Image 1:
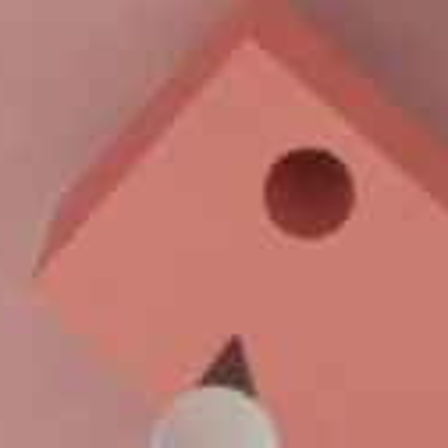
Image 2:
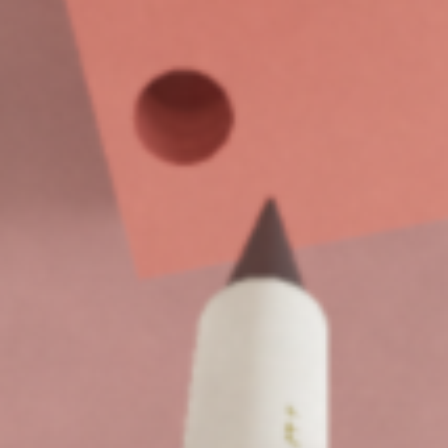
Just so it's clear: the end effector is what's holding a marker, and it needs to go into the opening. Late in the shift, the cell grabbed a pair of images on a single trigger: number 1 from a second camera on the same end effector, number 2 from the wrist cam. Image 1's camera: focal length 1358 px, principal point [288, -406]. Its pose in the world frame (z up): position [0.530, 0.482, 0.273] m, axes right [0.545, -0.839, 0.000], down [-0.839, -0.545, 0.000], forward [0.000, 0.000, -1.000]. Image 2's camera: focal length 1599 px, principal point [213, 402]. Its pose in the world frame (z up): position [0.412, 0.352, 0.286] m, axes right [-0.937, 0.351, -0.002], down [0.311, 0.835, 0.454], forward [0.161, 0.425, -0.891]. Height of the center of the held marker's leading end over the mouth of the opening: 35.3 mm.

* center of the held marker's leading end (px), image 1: [235, 340]
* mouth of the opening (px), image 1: [309, 193]
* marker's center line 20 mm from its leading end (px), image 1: [224, 399]
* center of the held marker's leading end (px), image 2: [271, 201]
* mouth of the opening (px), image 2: [183, 117]
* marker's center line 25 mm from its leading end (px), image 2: [265, 290]
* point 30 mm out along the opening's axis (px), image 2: [179, 177]
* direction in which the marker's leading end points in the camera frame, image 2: [0.06, -0.57, 0.82]
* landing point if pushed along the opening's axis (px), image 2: [264, 127]
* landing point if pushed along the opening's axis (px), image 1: [243, 230]
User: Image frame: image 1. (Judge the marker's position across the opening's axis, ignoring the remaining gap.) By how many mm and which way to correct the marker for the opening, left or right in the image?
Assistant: 11.5 mm right
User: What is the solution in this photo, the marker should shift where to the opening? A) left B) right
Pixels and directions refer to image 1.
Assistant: B
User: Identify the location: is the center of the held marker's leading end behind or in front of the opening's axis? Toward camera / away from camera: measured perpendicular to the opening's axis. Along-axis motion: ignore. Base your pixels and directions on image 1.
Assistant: behind
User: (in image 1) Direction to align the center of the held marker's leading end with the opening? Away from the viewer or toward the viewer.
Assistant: toward
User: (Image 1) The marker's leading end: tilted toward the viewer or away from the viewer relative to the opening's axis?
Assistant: away
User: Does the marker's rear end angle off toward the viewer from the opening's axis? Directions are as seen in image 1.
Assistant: yes
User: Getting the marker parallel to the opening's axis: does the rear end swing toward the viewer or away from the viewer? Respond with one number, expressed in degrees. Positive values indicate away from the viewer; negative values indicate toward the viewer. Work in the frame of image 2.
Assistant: -8
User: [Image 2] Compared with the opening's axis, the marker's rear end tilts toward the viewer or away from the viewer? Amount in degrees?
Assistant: 8 deg away
